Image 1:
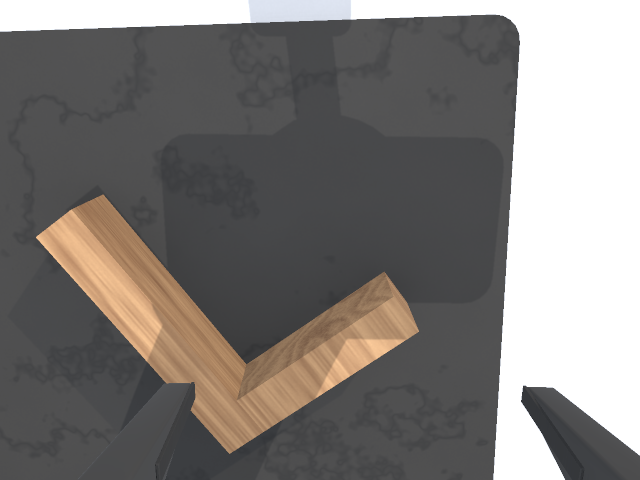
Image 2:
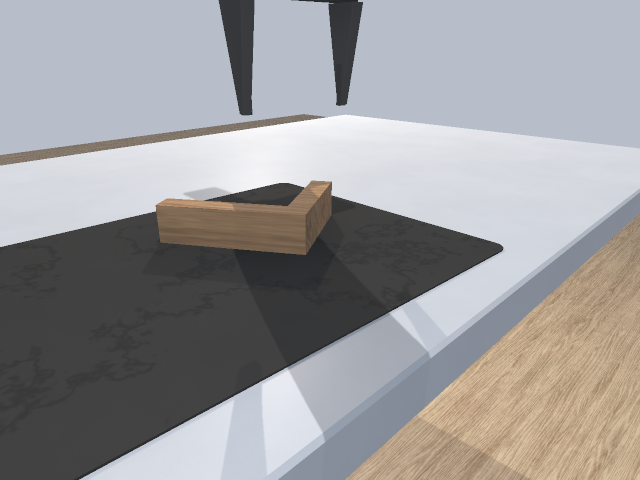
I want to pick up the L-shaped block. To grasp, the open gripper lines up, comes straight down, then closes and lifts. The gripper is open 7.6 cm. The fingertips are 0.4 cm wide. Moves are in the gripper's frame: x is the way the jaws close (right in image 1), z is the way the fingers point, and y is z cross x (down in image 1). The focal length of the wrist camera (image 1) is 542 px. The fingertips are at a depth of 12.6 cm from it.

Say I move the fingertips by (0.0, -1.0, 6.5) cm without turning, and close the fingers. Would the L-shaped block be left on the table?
Yes
